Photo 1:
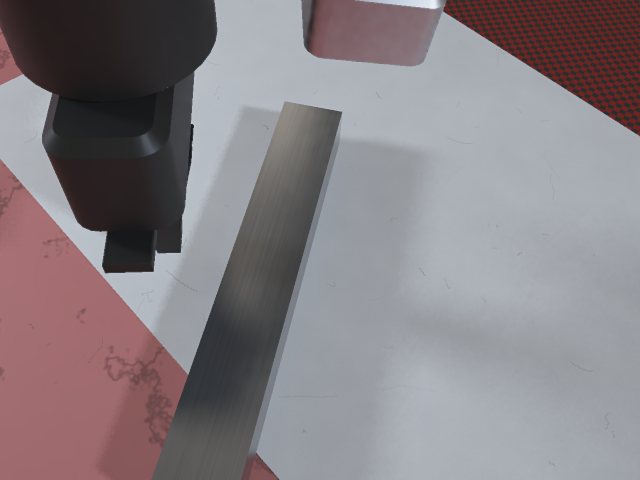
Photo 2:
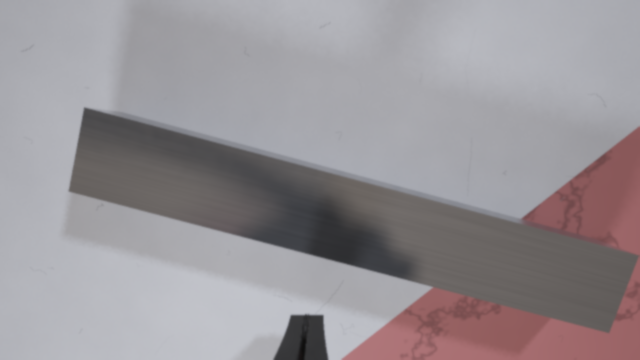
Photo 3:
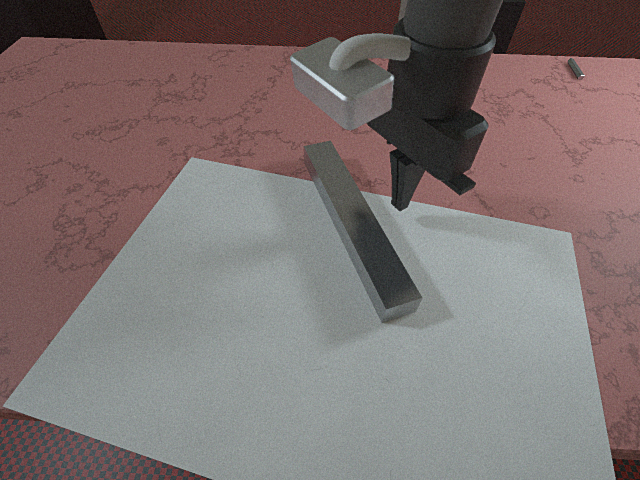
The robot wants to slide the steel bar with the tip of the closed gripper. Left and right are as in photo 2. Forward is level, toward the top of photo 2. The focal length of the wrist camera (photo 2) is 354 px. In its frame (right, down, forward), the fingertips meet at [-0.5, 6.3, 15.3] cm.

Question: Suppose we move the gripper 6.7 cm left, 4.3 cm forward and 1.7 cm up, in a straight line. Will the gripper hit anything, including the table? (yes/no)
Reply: no

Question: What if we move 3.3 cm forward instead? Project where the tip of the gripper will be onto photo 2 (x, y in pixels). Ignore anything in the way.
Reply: [307, 252]

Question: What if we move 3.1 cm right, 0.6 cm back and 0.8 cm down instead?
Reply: [375, 330]

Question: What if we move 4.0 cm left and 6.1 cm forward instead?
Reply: [209, 185]
